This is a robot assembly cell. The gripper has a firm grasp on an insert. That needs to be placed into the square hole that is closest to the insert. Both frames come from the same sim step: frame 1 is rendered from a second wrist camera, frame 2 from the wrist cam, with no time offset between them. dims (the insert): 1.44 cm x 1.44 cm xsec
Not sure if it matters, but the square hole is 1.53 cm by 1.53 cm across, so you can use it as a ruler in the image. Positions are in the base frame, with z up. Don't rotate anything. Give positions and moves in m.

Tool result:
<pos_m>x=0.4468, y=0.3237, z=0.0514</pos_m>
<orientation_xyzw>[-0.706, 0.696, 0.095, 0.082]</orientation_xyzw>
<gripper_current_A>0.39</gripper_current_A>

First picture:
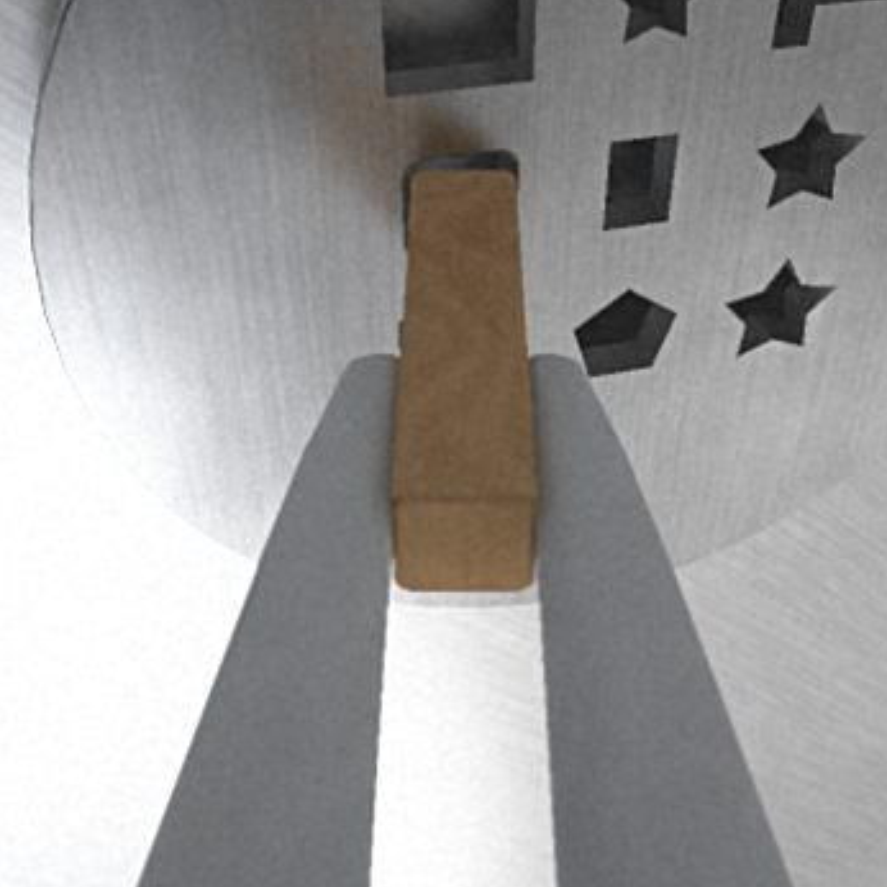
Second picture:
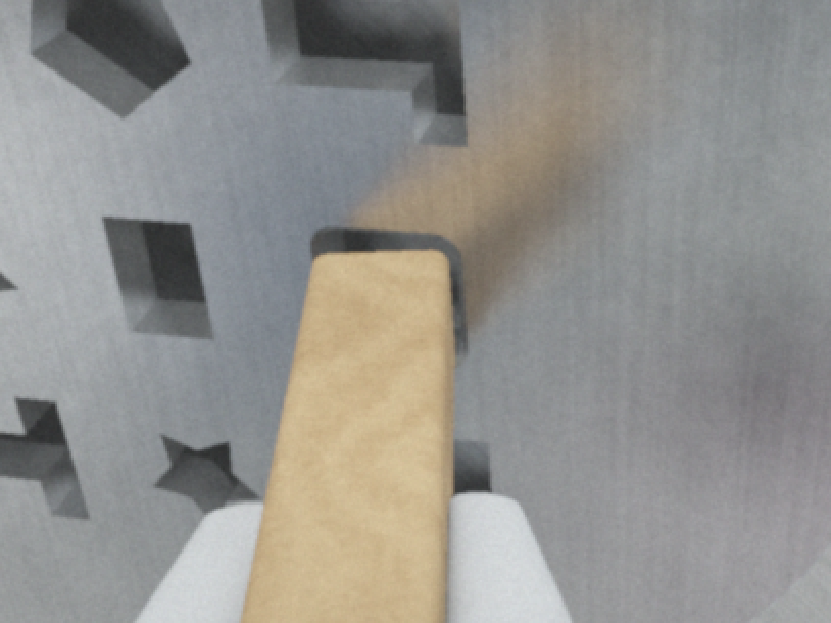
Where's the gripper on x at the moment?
0.4468
